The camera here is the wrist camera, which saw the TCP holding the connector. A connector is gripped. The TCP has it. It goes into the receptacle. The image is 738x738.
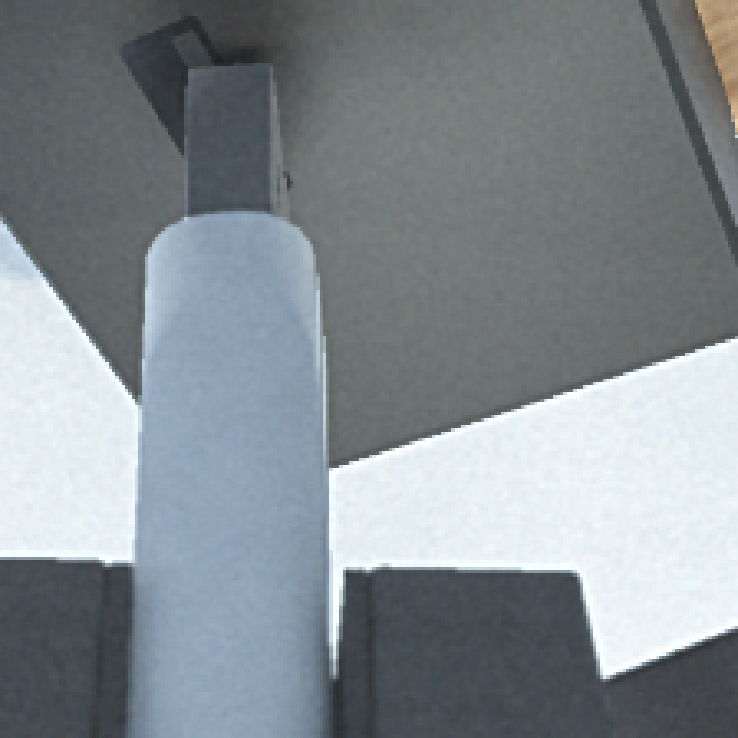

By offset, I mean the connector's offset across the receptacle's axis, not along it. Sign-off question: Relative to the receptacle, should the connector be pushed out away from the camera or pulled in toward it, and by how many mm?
In toward the camera, 2 mm
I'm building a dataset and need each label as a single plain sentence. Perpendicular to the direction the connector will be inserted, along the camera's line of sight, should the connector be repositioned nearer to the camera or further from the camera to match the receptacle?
It should be repositioned nearer to the camera.
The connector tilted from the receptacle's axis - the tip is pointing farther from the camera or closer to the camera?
Closer
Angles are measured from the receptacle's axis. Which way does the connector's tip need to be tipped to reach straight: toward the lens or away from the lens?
Away from the lens, by 3°.
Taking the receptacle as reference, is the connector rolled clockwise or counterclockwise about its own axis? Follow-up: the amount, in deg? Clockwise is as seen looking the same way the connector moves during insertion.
Clockwise, 20 deg
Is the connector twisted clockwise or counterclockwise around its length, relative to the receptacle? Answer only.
Clockwise
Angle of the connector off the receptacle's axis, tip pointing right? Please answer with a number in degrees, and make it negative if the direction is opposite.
-1
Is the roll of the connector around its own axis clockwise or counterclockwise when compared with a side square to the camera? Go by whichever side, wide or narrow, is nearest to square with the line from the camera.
Counterclockwise
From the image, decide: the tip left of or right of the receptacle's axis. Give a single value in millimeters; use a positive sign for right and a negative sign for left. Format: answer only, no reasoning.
+2
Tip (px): (241, 152)
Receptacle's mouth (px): (208, 119)
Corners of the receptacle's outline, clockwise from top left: (114, 47), (195, 13), (295, 187), (219, 216)
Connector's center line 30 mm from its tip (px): (236, 592)
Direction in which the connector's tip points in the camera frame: [0.01, -0.86, 0.51]
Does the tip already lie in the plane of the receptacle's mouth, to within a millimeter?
Yes
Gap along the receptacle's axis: 0 mm
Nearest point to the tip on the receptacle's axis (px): (207, 125)
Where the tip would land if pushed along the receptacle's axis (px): (242, 146)
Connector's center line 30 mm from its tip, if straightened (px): (230, 569)
